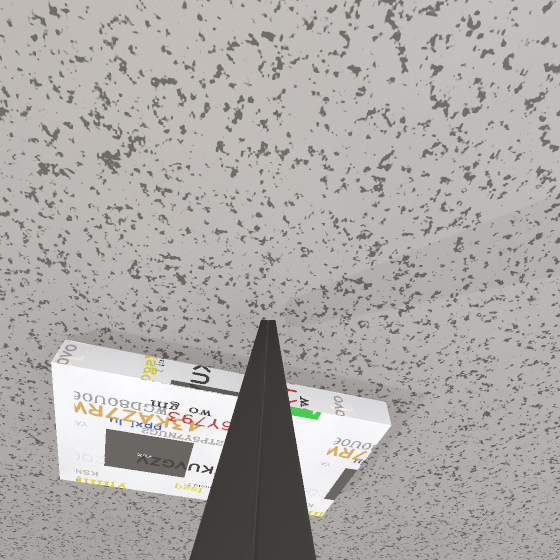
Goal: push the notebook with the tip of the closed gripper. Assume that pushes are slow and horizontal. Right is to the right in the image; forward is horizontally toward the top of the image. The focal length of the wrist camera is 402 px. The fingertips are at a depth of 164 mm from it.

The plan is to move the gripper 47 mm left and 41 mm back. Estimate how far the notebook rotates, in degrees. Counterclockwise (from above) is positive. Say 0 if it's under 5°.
16
